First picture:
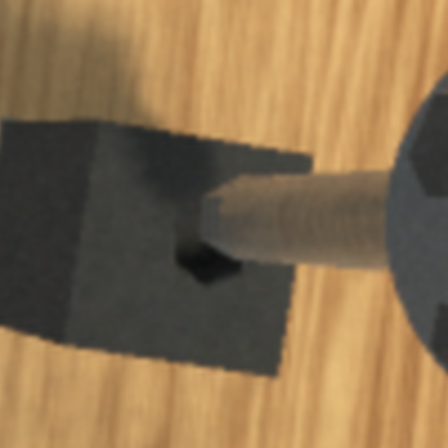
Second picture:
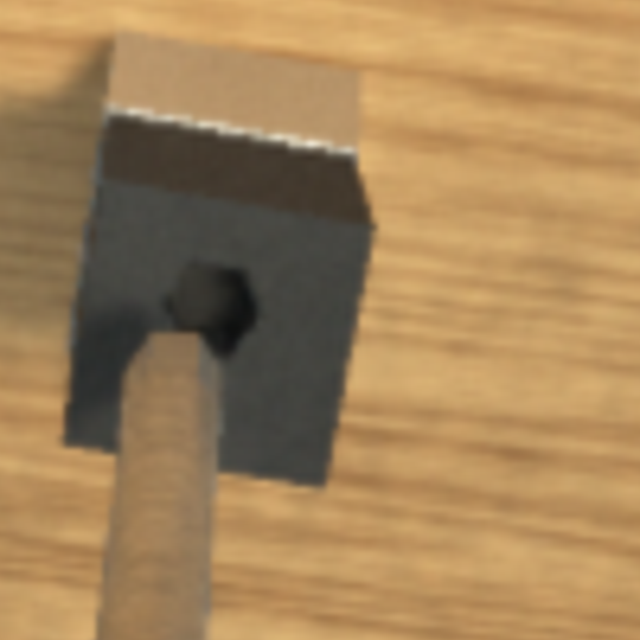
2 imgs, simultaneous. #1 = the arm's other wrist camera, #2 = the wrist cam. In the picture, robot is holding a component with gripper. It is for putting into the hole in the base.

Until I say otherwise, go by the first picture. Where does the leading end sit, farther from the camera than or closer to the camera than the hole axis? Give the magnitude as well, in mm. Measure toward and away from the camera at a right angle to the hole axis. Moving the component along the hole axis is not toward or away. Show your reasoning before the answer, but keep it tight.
The first picture: leading end at (234, 218), hole at (211, 245)
The second picture: leading end at (174, 370), hole at (211, 310)
Let g be the gap along the axis, d the offset away from the first picture's camera, and s the offset downward in the first picture
s ≈ -2.8 mm
In the first picture it looks 1.7 mm out along the axis: 0.35 g + 0.94 d + 0.02 s = 1.7
In the second picture it looks 4.4 mm out along the axis: 0.21 g - 0.96 d + 0.19 s = 4.4
Solving: g = 11.9 mm, d = -2.5 mm
So: Closer, 2.5 mm

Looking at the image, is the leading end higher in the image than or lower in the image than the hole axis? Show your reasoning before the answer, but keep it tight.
Leading end at (234, 218), hole at (211, 245)
Gap along the axis ≈ 11.9 mm
Pushed straight in, it lands at (190, 214)
Its miss has a component of 28.3 px up in the image
Scale that way ≈ 10.23 px/mm
Offset = 28.3 / 10.23 = 2.8 mm
So: Higher

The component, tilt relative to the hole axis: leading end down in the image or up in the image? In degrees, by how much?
Down, 1°

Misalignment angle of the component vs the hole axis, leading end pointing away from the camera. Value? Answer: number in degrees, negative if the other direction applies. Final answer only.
8
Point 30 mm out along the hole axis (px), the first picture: (336, 261)
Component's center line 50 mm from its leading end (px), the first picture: (399, 220)
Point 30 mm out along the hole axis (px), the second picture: (217, 398)
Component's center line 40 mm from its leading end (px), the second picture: (156, 578)
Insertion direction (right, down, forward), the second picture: [-0.03, -0.39, 0.92]
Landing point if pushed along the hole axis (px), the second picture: (174, 337)

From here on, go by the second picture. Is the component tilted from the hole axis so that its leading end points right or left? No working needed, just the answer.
Right
